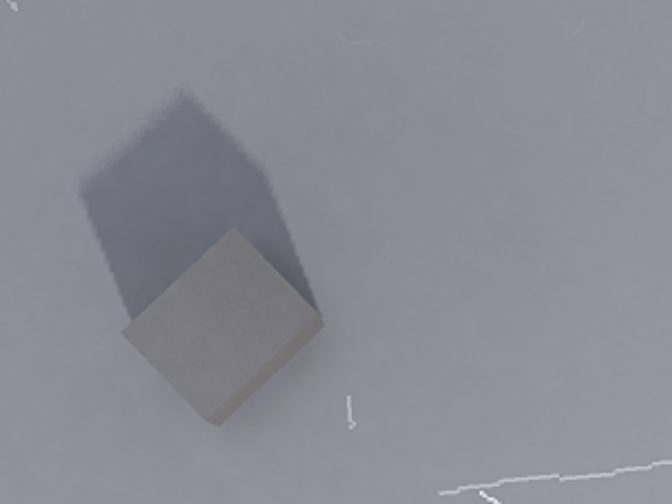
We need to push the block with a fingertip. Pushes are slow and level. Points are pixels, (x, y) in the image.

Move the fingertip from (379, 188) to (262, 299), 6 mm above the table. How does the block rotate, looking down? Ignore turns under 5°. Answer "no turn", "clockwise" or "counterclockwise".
no turn
